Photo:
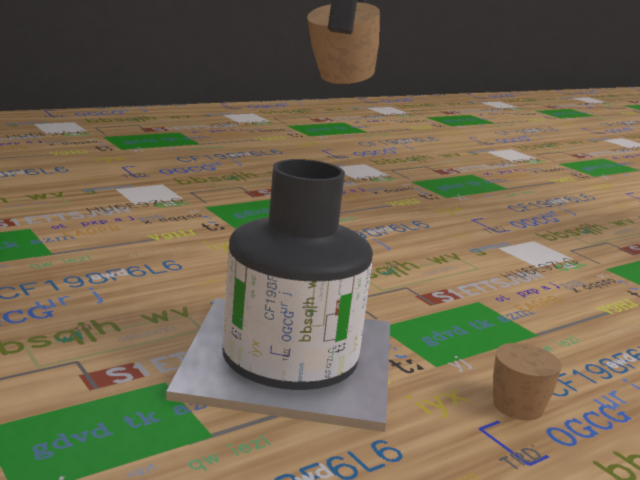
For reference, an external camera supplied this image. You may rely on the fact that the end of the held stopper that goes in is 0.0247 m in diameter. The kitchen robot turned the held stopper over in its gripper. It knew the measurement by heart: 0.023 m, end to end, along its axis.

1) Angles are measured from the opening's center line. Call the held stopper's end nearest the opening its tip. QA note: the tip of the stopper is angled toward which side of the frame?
Right
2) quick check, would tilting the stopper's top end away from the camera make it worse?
no
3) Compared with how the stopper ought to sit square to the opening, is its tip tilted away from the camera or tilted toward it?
Away from the camera
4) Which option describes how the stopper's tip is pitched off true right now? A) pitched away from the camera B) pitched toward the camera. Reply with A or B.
A
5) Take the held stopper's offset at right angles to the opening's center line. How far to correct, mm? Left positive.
11 mm
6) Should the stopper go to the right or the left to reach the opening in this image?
The left
